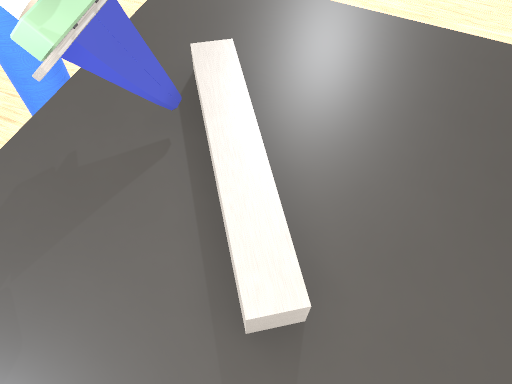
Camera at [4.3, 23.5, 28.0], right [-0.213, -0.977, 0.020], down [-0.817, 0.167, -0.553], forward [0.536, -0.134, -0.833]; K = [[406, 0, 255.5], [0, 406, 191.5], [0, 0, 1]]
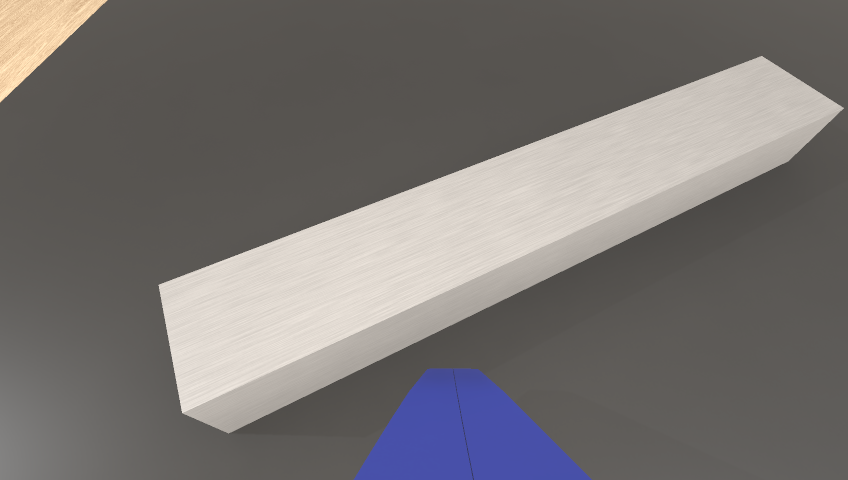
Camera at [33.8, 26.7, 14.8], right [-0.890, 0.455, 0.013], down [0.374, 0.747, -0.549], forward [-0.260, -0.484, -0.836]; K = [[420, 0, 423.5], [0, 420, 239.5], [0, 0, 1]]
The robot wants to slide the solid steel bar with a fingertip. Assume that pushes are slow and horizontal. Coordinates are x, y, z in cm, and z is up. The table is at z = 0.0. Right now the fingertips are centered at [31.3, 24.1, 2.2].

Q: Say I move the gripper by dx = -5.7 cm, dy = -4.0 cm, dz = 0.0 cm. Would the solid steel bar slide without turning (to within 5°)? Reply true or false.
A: false
